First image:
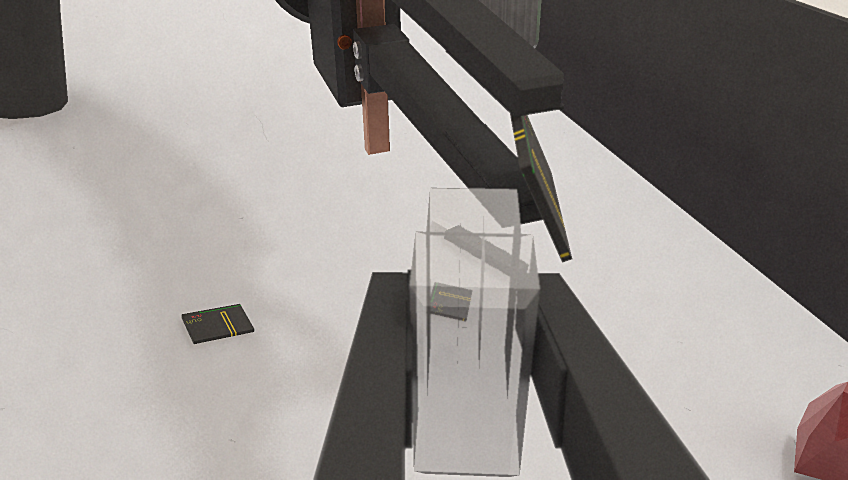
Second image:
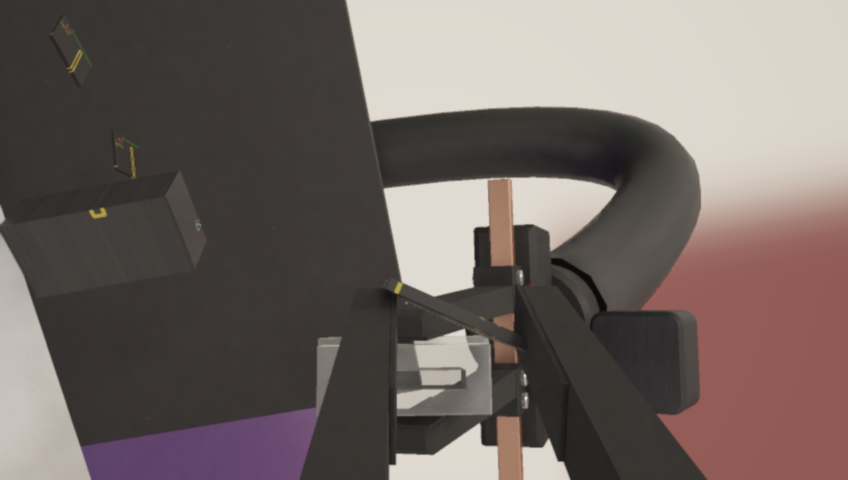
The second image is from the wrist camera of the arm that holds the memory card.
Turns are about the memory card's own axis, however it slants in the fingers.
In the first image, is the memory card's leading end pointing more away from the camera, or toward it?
Toward

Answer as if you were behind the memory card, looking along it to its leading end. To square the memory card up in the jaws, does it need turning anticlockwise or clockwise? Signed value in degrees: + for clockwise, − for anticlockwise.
-24
